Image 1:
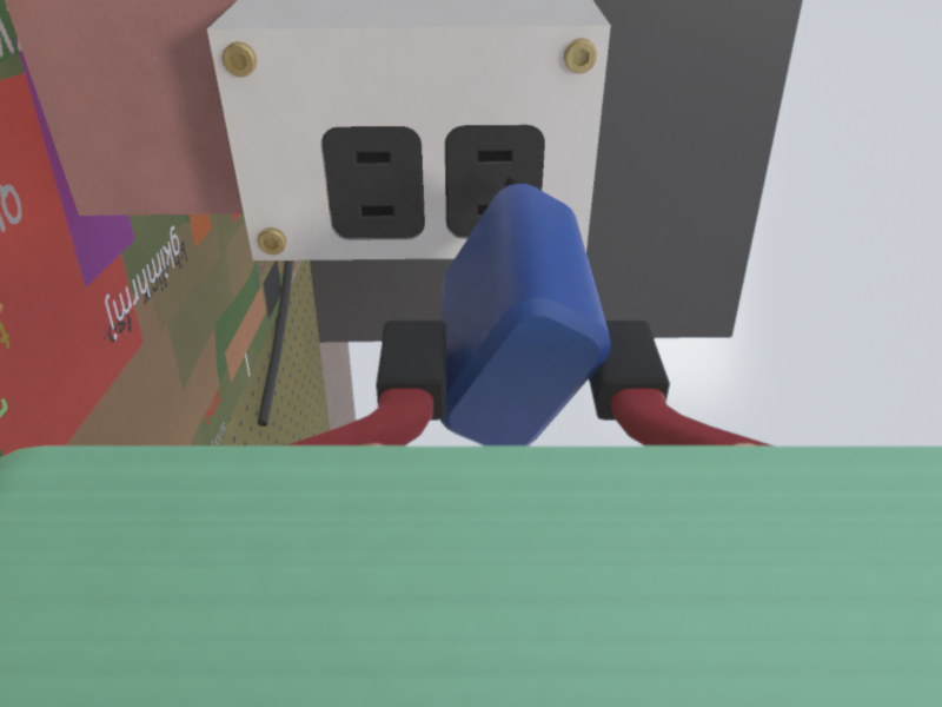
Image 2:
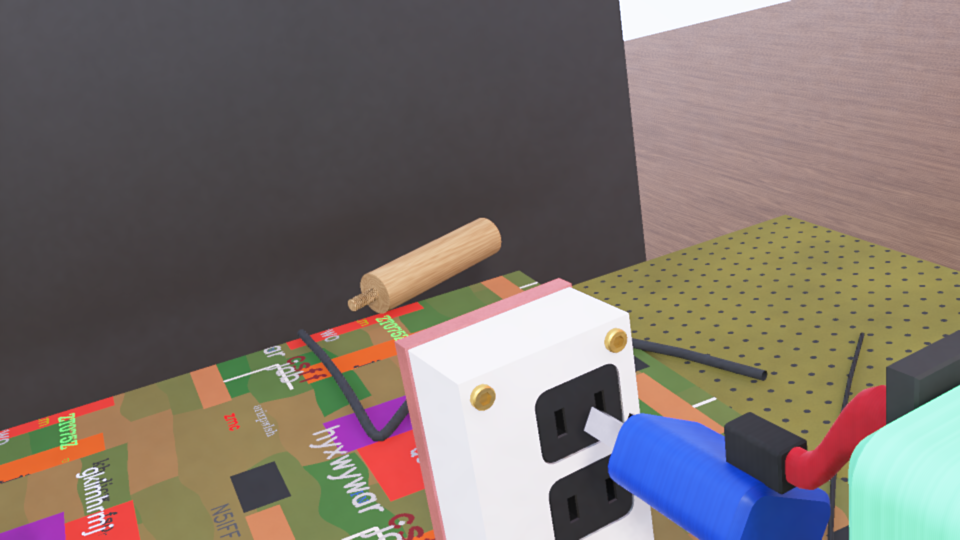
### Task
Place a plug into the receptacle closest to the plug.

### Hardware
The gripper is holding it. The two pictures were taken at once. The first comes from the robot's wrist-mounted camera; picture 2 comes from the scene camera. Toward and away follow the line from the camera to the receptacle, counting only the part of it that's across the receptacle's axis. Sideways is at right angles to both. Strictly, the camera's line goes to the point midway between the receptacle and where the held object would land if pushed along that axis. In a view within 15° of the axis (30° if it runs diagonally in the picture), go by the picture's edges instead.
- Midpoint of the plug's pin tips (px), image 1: (503, 210)
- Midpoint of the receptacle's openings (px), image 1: (493, 184)
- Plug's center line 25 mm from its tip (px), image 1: (509, 270)
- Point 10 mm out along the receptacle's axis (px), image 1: (496, 204)
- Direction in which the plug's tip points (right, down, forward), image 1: [0.00, -0.60, 0.80]
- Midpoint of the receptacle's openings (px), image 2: (580, 413)
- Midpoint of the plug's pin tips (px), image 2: (608, 421)
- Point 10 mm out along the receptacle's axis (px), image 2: (604, 428)
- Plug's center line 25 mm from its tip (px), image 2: (674, 461)
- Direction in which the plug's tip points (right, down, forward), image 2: [-0.51, -0.25, 0.83]
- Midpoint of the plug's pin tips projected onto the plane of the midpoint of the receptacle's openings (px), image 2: (584, 406)
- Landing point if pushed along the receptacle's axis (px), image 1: (500, 190)
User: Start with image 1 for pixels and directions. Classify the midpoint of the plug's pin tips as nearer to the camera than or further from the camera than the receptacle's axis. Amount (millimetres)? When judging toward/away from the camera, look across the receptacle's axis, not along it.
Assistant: 2 mm further
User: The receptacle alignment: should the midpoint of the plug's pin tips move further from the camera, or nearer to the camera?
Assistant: Nearer
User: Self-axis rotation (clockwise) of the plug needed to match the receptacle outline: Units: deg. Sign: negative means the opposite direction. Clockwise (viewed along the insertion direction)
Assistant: -30
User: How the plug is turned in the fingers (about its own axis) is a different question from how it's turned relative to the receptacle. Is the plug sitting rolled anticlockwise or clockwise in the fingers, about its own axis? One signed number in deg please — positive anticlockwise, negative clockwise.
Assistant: -30
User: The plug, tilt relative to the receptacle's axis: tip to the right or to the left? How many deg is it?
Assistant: 1° right
